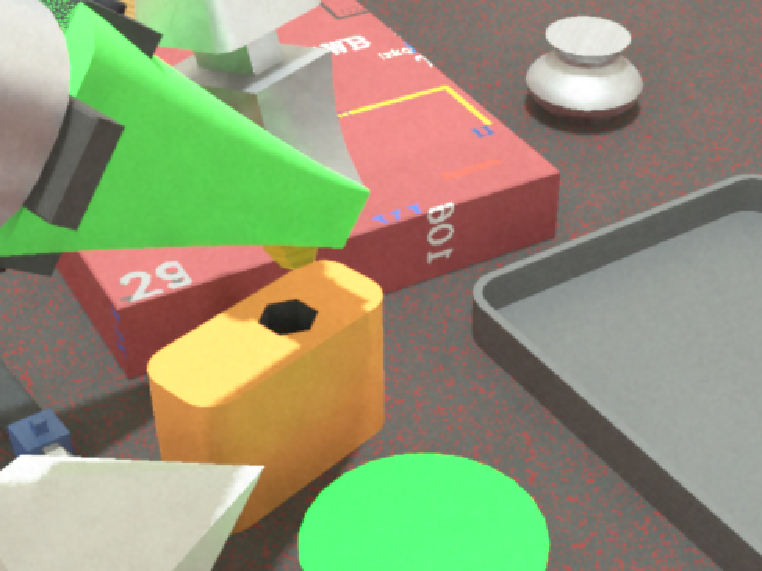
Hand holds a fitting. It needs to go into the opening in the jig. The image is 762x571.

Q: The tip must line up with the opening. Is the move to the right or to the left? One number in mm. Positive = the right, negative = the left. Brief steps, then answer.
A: Tip at (298, 260), opening at (288, 317)
Gap along the axis ≈ 13.7 mm
Pushed straight in, it lands at (301, 308)
Its miss has a component of 14.3 px to the right
Scale that way ≈ 4.38 px/mm
Offset = 14.3 / 4.38 = 3.3 mm
Answer: -3.3
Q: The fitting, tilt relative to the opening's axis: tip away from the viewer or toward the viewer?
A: Toward
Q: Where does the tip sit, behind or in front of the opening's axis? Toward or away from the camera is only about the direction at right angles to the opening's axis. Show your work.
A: Tip at (298, 260), opening at (288, 317)
Gap along the axis ≈ 13.7 mm
Pushed straight in, it lands at (301, 308)
Its miss has a component of 7.9 px away from the viewer
Scale that way ≈ 2.65 px/mm
Offset = 7.9 / 2.65 = 3.0 mm
Answer: Behind
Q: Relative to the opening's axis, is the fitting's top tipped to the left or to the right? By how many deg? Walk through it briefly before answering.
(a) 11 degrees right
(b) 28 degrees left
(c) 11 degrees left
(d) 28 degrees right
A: Tip at (298, 260)
50 mm back along its center line: (236, 51)
If it were straight, that would be at (286, 59)
The difference has a component of 49.0 px to the left
At about 4.94 px/mm, that's 49.0 / 4.94 = 9.9 mm
Its top leans asin(9.9 / 50) = 11° that way, so its tip points to the right
Answer: c
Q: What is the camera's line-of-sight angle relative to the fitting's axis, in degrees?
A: 64 degrees
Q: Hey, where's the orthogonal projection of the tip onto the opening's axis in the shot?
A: (284, 268)
